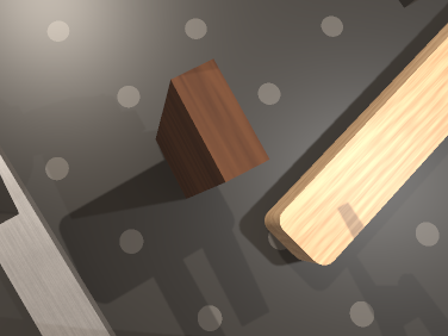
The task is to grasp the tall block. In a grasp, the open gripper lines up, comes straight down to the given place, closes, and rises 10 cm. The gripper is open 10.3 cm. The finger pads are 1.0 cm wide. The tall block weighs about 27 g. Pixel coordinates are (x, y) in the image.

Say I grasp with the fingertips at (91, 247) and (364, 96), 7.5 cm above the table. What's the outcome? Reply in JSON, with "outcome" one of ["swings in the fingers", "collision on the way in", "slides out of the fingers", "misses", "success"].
{"outcome": "success"}
